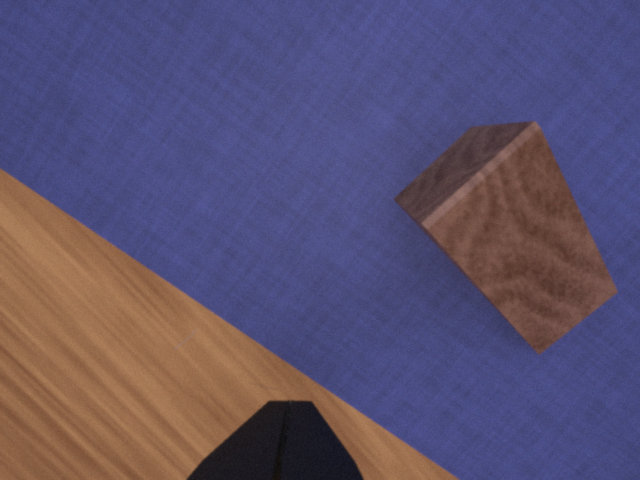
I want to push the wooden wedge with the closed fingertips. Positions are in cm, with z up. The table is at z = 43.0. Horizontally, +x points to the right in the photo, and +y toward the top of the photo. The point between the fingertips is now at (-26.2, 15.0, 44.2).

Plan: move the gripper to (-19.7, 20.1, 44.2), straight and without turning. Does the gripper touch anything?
Yes

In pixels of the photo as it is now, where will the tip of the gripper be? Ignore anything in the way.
(509, 258)
